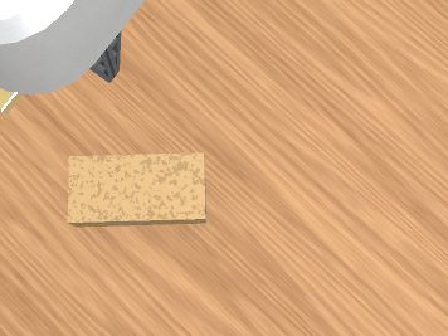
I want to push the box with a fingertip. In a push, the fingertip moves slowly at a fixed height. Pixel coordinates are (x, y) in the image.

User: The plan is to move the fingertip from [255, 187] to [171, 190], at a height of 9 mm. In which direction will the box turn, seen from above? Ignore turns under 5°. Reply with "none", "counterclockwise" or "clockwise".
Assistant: none
